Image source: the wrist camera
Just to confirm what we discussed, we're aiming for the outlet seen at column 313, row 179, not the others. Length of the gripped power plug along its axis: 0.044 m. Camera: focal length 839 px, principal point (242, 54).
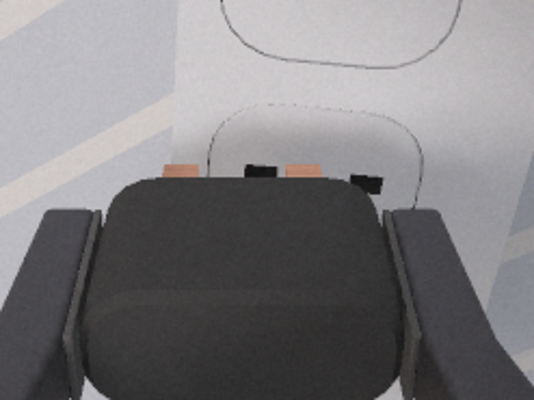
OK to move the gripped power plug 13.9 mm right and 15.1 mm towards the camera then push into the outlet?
No. That move goes the wrong way. Tilt the gripped power plug's tail end 3 degrees left and 2 degrees away from the camera, pivoting on its leading end. Roll it 4 degrees clockwise, as seen from its tail end. Move the gripped power plug 13.9 mm right and 15.1 mm away from the camera. Then guide it straight in.
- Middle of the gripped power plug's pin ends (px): (242, 171)
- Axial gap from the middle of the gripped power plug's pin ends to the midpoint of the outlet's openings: 18.2 mm
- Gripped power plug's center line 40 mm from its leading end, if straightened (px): (226, 343)
